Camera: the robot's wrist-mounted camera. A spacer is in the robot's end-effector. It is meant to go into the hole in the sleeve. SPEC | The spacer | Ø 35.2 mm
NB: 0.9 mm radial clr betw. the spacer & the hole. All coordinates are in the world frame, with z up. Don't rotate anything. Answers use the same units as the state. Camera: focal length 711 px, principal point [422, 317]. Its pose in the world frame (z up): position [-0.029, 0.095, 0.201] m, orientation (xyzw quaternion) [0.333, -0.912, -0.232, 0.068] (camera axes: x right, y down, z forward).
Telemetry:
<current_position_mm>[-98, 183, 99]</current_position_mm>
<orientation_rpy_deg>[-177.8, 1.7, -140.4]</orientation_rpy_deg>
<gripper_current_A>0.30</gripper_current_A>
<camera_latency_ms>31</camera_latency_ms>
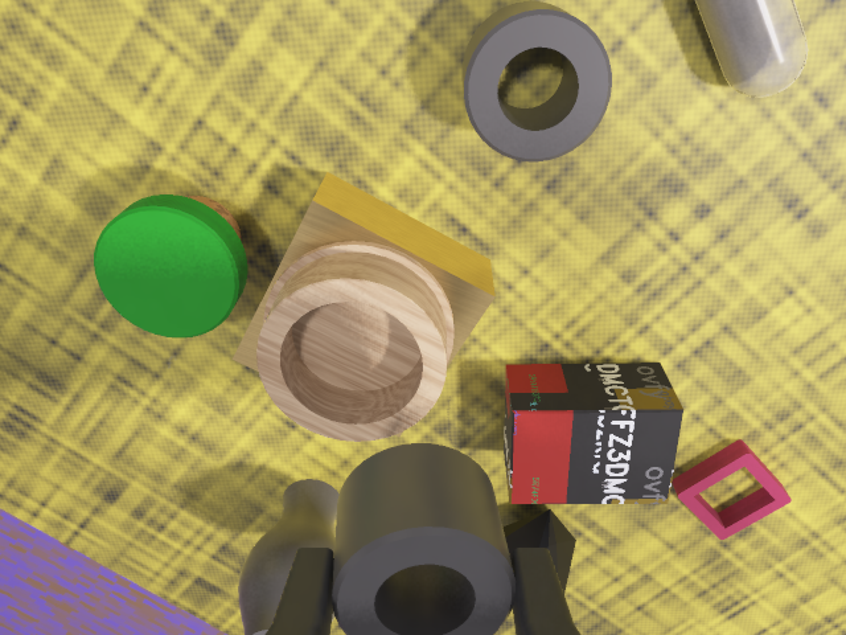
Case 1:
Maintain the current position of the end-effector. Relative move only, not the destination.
[0, 0, 0]
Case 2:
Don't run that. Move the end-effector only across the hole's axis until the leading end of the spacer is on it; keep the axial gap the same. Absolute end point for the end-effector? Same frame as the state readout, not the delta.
[-75, 184, 99]
